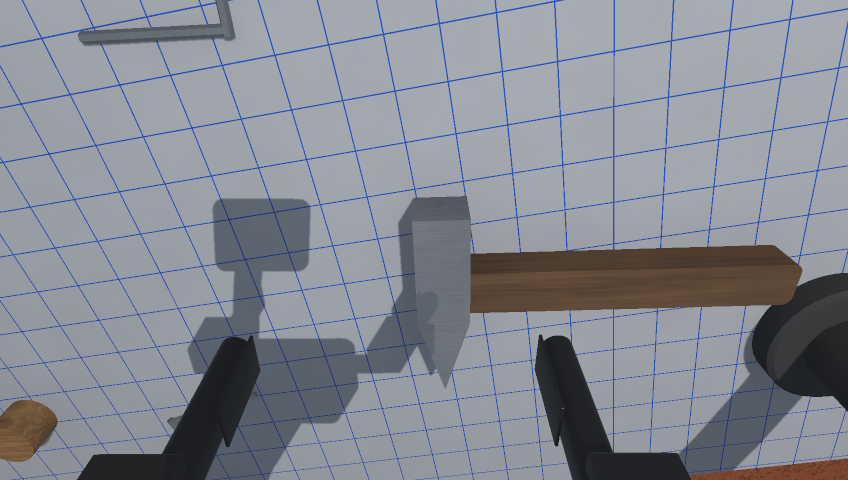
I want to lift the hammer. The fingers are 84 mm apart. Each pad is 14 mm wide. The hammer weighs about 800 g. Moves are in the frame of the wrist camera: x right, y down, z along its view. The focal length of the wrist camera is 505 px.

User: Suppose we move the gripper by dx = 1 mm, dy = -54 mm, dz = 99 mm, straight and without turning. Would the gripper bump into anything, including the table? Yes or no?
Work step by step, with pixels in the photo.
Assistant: Path of the gripper's tip: (396, 352) to (408, 199)
Height above the table: 154 mm to 42 mm
Nothing is in the way.
Answer: No

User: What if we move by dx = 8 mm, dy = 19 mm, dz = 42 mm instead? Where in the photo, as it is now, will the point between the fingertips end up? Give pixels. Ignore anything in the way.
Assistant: (423, 379)

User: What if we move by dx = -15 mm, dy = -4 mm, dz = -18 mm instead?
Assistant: (334, 351)

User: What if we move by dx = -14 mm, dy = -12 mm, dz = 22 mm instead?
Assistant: (359, 303)

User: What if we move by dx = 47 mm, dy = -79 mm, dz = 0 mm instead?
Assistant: (554, 87)
